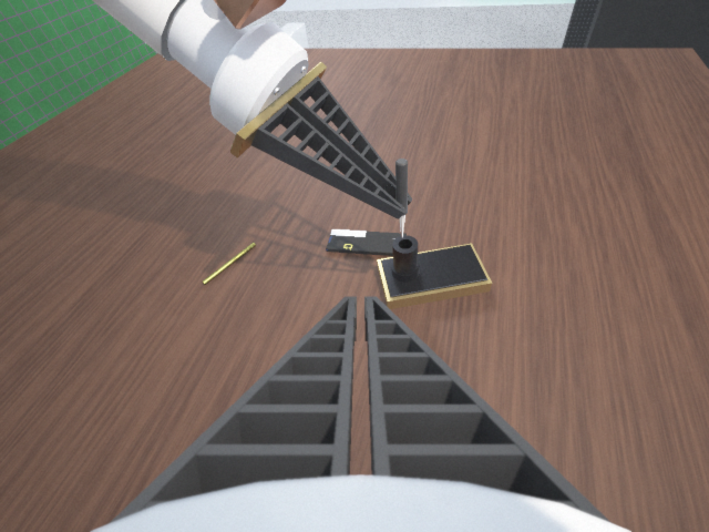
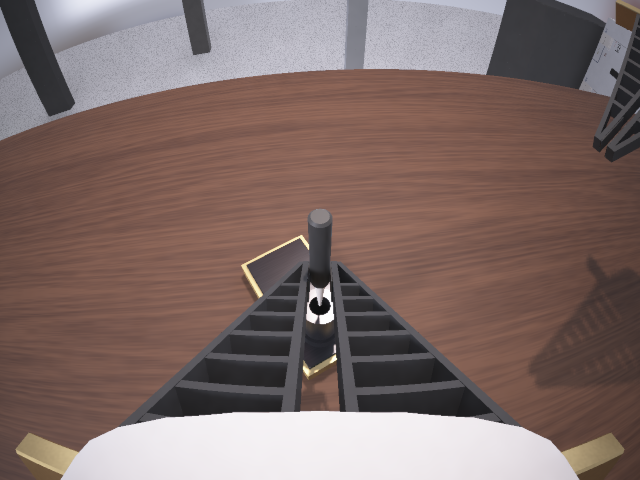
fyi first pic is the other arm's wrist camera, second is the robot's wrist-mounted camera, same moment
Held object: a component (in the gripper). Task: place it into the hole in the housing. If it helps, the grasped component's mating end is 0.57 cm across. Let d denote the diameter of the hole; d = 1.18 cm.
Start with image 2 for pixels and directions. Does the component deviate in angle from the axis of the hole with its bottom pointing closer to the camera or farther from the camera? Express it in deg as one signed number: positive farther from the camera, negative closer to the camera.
0
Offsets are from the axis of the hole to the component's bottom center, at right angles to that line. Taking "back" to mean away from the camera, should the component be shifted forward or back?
back
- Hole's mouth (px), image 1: (405, 244)
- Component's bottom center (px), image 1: (402, 237)
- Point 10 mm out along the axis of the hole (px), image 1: (405, 235)
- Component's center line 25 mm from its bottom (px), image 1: (402, 214)
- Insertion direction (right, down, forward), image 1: [0.09, 0.65, 0.75]
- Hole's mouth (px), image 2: (319, 305)
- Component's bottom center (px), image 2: (319, 305)
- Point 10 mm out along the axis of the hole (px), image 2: (319, 297)
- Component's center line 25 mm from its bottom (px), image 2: (319, 282)
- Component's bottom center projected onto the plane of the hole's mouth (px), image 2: (319, 310)
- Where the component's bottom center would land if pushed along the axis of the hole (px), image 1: (402, 243)
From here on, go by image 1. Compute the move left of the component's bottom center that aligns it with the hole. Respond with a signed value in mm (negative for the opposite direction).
-2.7
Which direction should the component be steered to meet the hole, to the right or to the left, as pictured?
It should be steered to the right.
